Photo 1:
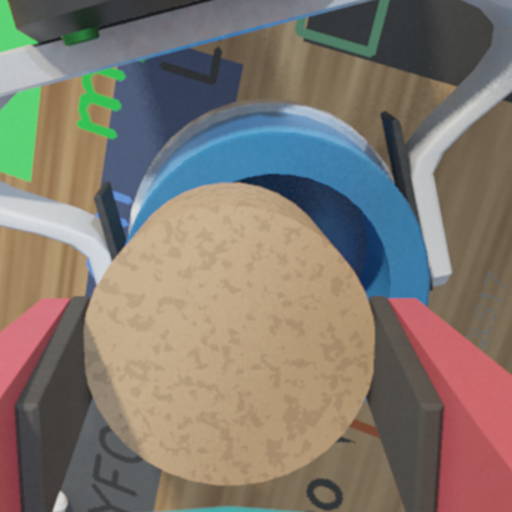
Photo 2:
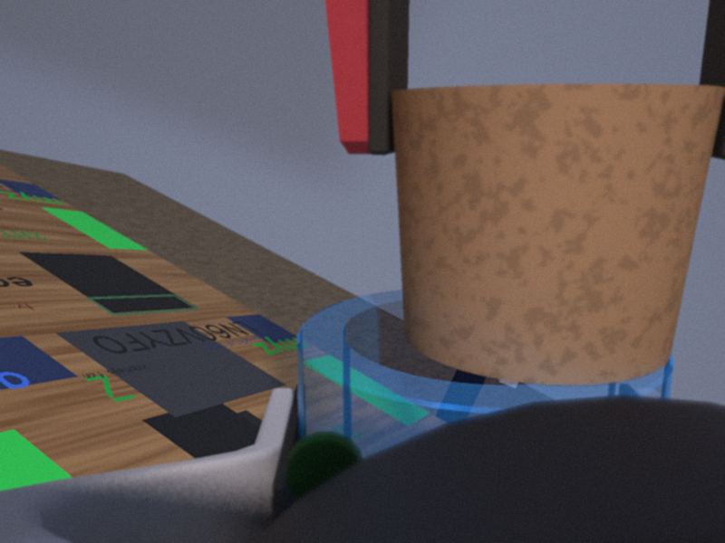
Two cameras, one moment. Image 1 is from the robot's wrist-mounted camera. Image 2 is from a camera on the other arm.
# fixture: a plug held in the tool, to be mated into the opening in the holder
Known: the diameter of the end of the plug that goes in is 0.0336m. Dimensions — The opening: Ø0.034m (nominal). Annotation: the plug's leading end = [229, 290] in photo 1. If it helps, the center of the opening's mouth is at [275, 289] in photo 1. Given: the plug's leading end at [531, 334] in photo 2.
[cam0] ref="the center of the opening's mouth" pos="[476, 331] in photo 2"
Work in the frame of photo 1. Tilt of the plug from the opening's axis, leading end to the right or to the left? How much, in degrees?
0°
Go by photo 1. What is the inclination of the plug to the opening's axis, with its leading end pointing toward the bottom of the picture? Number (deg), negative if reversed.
0
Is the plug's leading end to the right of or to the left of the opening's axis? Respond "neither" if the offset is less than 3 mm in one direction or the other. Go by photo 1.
left
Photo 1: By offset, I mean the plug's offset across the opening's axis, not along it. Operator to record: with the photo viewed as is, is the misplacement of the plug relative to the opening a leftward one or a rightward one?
Leftward
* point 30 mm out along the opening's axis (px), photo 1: [285, 351]
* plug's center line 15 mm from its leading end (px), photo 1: [229, 318]
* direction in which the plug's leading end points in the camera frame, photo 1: [0.00, -0.30, 0.95]
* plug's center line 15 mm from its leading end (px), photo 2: [539, 215]
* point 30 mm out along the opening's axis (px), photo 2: [487, 86]
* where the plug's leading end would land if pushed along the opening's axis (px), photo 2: [531, 335]
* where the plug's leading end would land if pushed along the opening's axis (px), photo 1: [229, 290]
